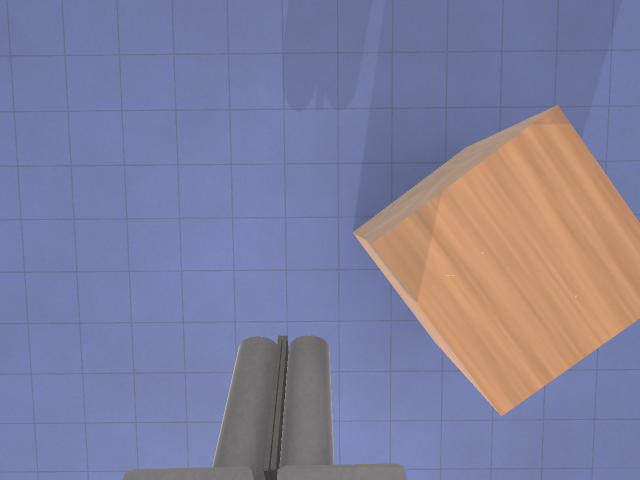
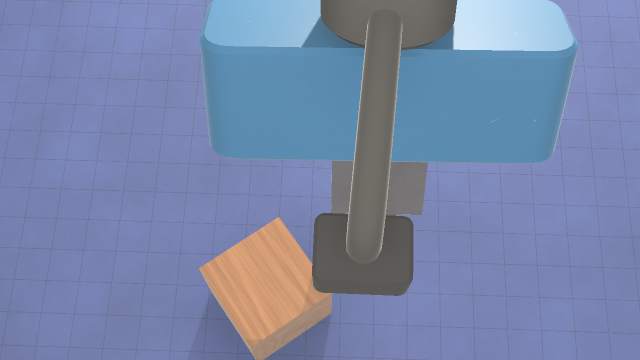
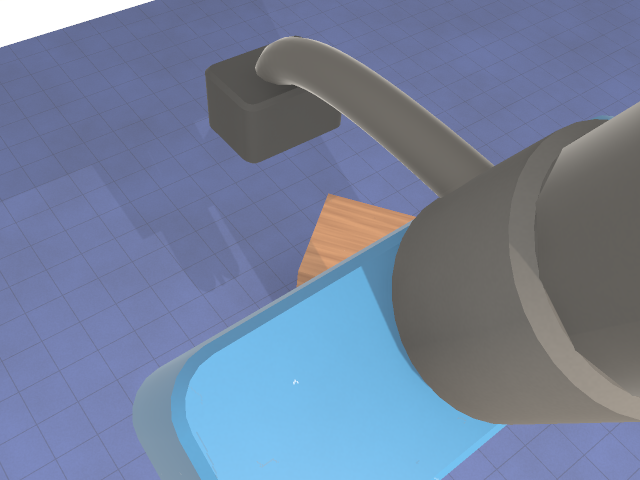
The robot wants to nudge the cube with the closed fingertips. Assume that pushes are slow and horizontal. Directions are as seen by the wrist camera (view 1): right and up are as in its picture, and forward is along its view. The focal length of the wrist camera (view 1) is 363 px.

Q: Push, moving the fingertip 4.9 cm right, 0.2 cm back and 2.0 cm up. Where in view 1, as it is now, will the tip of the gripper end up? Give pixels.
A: (477, 276)

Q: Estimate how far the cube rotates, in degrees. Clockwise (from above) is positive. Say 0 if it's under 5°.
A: 0

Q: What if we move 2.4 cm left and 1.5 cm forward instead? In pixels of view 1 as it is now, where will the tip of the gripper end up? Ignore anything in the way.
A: (210, 338)
